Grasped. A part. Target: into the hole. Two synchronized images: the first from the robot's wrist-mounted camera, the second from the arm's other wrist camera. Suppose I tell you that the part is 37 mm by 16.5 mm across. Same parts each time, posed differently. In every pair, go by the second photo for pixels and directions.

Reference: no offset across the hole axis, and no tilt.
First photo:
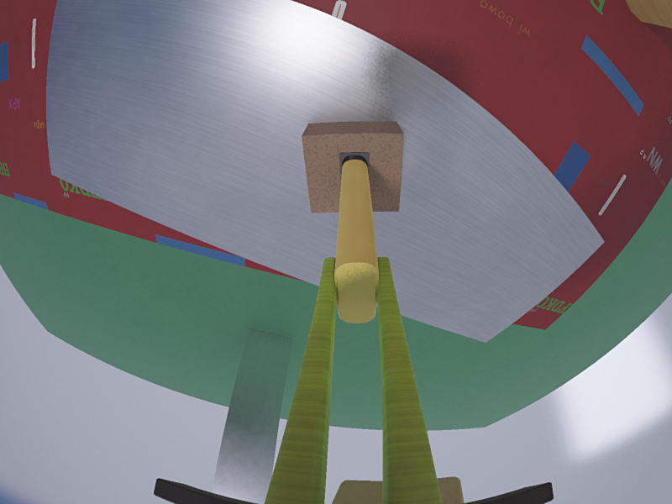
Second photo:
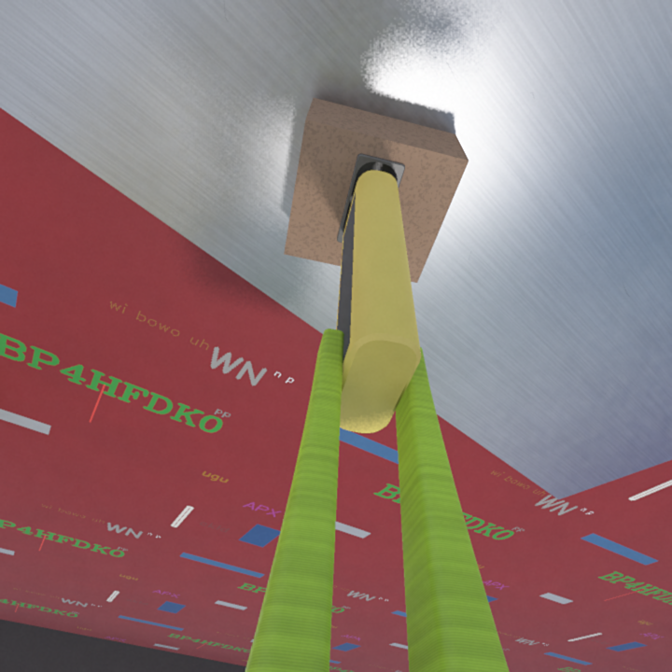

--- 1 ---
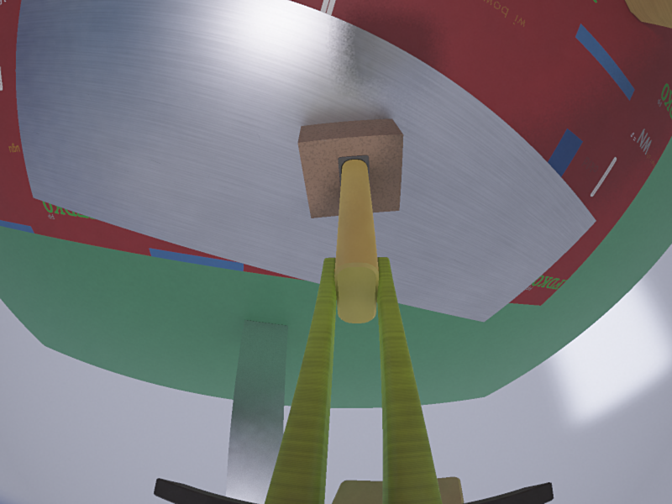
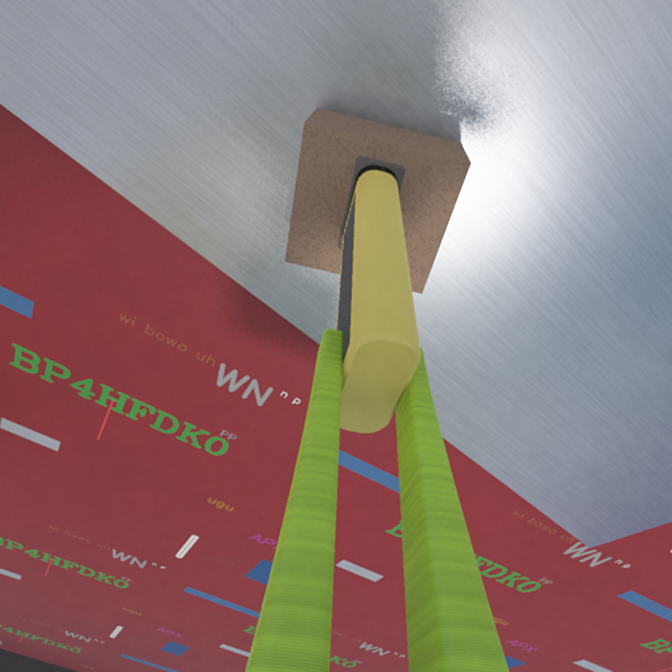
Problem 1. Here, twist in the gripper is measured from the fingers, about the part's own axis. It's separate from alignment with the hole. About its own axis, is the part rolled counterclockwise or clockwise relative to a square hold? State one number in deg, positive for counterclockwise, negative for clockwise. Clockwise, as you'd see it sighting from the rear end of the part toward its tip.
0

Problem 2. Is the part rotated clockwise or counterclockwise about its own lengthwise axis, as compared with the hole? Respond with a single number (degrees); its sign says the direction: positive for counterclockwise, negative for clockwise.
-2

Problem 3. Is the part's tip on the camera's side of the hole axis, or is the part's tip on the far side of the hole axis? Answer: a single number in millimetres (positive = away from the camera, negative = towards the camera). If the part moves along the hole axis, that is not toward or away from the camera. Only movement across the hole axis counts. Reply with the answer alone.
+0.3

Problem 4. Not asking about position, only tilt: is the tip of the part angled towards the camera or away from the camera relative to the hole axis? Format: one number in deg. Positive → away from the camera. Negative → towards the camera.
-5

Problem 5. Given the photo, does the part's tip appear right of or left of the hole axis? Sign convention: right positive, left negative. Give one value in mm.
0.0

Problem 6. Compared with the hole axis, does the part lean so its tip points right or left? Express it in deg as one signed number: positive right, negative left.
-4

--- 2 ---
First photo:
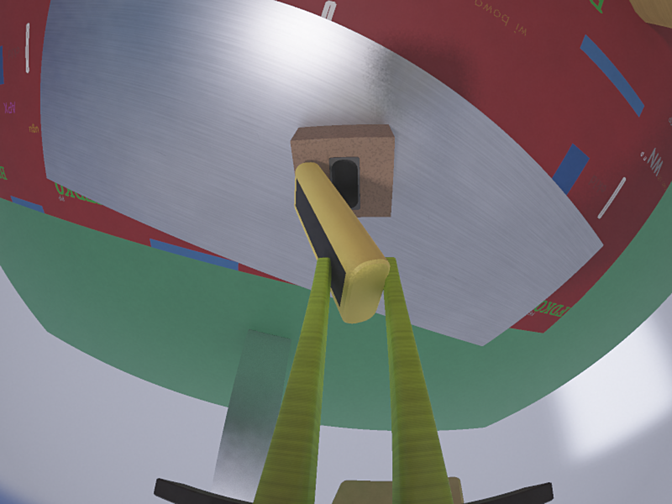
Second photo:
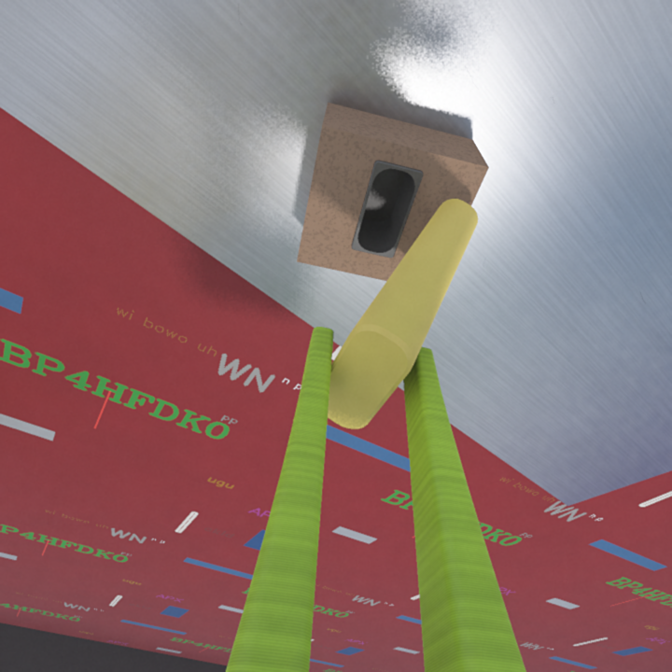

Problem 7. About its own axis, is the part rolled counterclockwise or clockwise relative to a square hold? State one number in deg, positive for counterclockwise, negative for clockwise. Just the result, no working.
-10

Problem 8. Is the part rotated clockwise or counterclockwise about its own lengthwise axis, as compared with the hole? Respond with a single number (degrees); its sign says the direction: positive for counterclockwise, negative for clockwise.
-10

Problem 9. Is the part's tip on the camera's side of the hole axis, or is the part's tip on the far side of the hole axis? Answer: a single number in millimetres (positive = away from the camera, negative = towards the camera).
+14.2

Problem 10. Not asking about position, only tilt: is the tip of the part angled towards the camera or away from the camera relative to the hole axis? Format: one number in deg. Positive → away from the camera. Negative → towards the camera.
+12

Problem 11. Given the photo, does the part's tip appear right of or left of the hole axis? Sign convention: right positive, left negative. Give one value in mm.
+21.0

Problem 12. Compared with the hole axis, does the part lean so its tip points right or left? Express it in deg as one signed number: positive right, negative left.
+18

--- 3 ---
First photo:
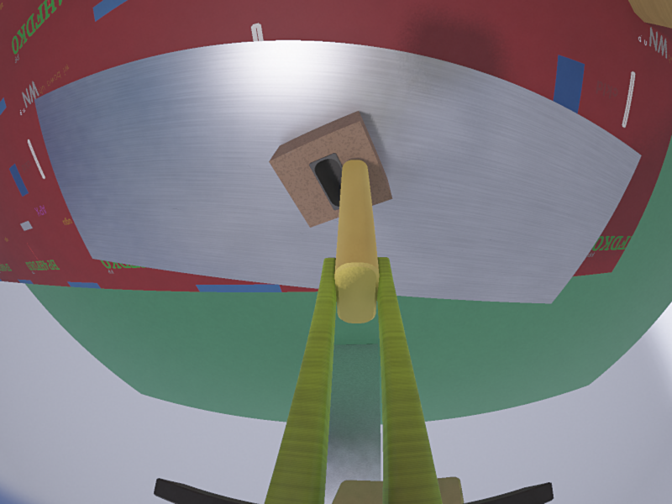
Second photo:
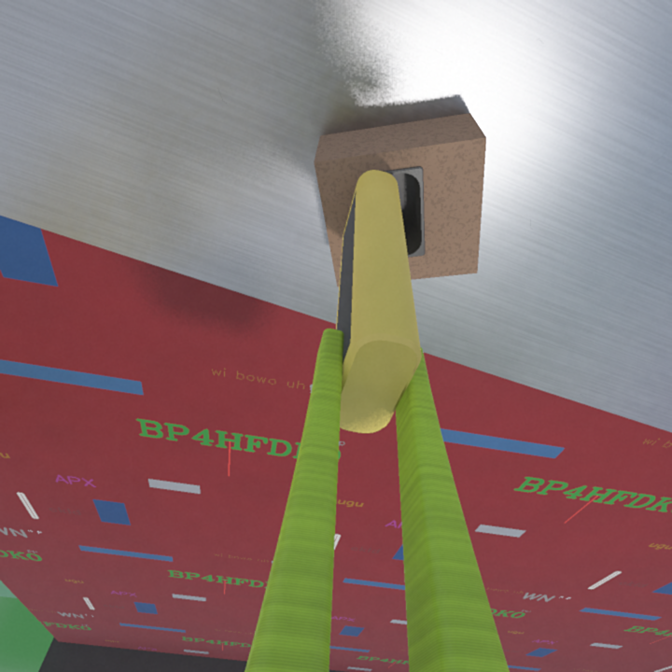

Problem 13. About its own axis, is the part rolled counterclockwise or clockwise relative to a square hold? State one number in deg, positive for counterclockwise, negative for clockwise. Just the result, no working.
-1

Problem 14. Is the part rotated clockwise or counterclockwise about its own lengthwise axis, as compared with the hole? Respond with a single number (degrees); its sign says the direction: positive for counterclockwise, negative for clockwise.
-22

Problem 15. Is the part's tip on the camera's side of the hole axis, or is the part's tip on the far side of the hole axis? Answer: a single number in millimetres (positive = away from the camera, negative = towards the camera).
-4.8

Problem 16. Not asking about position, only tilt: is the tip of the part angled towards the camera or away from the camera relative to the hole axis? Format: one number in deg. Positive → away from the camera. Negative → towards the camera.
0

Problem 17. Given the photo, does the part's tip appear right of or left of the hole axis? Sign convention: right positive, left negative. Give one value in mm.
-13.0

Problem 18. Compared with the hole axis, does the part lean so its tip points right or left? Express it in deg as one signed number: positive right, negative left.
0

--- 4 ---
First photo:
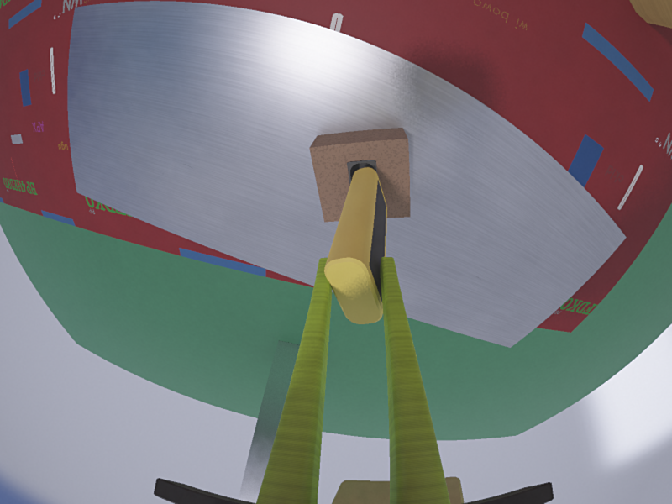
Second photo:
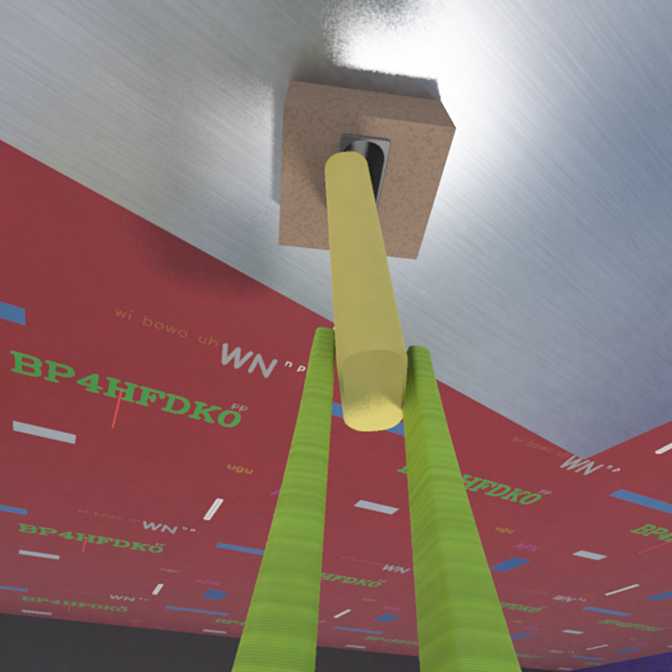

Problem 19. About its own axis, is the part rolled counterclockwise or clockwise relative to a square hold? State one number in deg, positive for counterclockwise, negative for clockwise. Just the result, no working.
+17

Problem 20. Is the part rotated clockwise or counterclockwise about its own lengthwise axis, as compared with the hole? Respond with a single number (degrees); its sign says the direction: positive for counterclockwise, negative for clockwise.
+12

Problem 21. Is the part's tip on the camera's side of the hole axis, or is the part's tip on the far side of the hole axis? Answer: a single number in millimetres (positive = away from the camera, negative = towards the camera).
-0.7

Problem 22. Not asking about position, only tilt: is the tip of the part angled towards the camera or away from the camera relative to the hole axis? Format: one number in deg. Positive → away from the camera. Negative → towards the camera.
-3

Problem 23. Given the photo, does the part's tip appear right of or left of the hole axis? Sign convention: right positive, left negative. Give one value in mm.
-4.5

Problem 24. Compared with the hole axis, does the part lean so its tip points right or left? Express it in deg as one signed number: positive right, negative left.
-3

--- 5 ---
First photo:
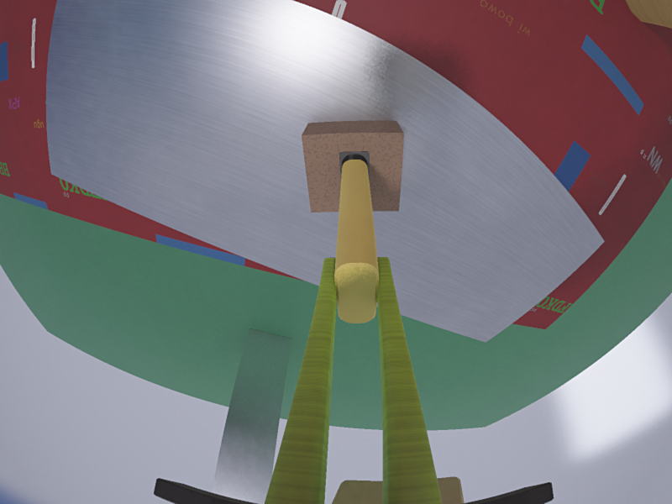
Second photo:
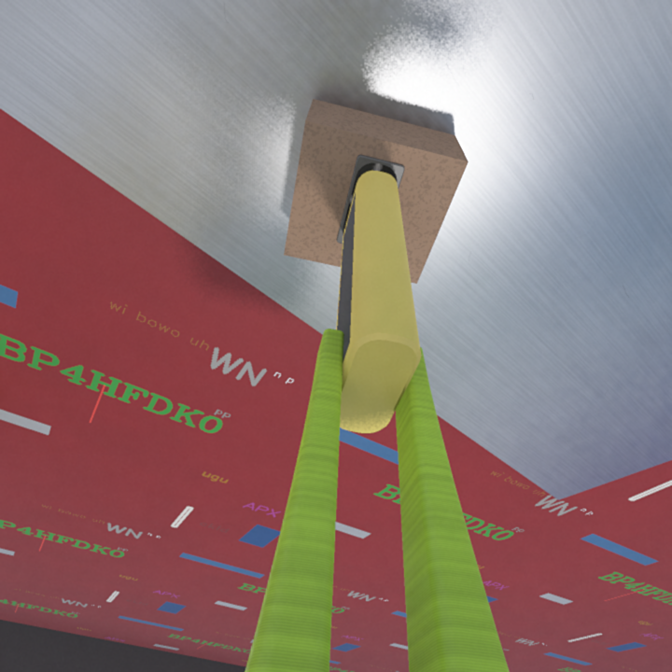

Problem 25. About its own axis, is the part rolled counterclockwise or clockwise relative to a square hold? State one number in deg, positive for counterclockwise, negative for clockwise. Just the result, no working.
0

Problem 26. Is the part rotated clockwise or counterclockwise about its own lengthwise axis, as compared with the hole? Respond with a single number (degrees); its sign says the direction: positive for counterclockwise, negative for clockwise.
0

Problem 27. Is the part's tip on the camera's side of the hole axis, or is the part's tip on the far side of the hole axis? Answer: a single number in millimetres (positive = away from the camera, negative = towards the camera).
-0.3

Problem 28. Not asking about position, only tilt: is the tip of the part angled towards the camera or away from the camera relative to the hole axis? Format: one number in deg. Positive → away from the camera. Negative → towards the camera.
0

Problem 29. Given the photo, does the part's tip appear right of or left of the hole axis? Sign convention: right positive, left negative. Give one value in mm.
+0.1

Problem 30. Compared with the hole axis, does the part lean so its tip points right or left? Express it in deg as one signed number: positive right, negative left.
0
